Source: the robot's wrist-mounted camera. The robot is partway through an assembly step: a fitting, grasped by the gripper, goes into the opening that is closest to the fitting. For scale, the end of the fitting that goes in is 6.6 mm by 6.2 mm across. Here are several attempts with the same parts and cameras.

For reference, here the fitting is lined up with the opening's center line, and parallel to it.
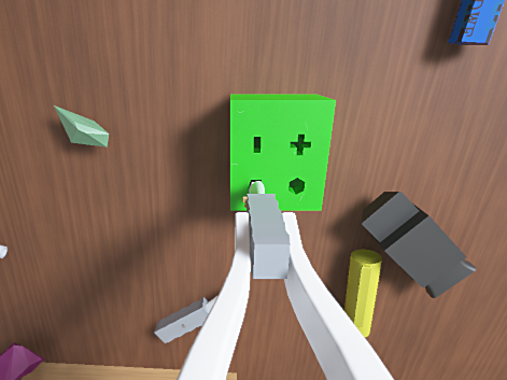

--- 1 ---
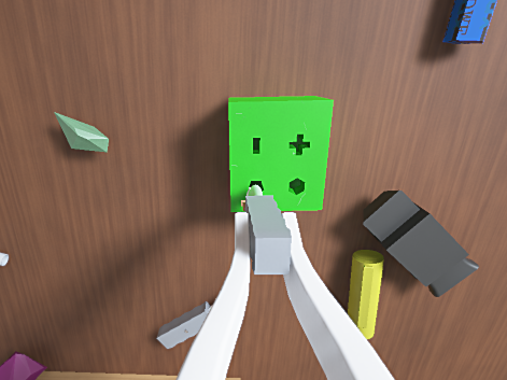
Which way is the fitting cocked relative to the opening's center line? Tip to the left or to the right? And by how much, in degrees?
Left, 1 deg
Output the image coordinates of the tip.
(253, 192)
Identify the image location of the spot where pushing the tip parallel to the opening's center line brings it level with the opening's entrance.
(253, 191)
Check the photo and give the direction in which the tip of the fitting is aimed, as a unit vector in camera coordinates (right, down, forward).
[-0.02, -0.39, 0.92]
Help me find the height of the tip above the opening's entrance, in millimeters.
1.6 mm

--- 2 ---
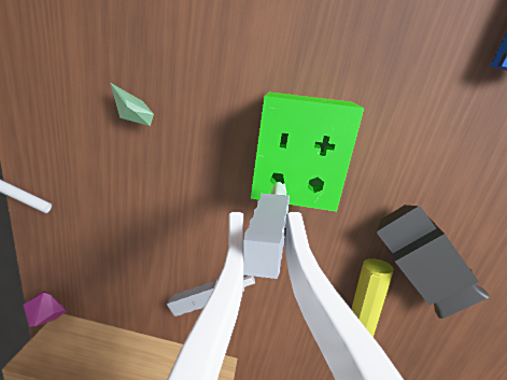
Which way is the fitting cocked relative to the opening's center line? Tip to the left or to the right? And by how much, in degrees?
Right, 3 deg
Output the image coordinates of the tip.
(279, 189)
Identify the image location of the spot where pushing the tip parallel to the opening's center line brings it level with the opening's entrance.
(280, 180)
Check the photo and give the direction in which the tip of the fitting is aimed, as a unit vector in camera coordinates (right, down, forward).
[0.21, -0.43, 0.88]
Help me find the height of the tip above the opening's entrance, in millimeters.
14.0 mm

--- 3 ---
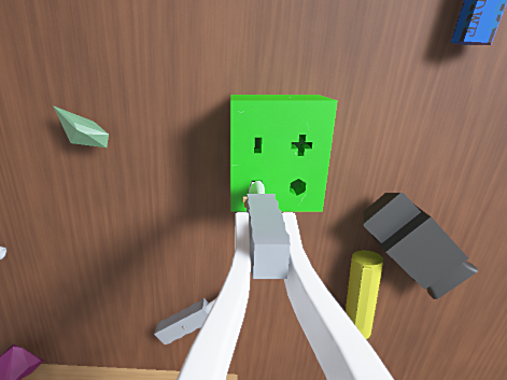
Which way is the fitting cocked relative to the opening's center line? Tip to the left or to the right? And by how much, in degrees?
0 deg
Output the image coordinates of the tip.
(255, 187)
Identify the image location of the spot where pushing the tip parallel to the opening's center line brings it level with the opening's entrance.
(255, 187)
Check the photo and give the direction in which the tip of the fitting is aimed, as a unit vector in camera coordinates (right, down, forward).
[0.00, -0.45, 0.89]
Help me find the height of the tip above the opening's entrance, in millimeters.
0.2 mm

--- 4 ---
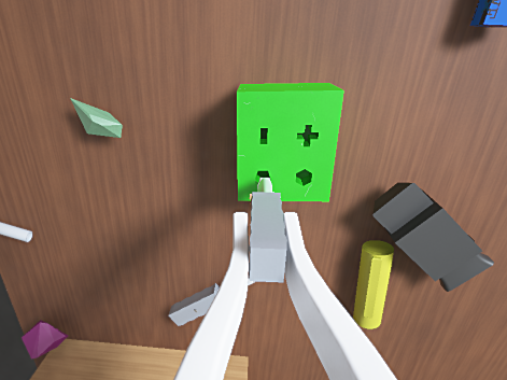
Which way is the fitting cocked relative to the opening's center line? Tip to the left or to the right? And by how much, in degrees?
0 deg
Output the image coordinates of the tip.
(264, 183)
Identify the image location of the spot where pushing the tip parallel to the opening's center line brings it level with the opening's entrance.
(264, 179)
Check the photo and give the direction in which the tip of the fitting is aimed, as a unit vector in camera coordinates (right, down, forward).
[0.07, -0.50, 0.87]
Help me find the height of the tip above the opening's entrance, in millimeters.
4.9 mm

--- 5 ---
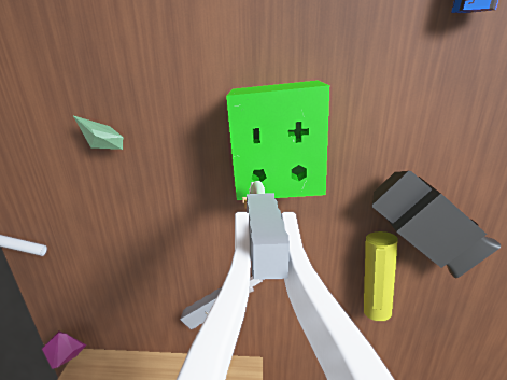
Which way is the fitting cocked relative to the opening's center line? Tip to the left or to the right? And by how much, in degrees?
Left, 5 deg
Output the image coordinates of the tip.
(255, 187)
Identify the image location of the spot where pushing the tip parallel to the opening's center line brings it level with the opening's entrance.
(256, 180)
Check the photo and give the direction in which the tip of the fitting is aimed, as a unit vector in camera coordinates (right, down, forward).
[0.00, -0.45, 0.89]
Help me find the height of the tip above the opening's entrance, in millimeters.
10.1 mm
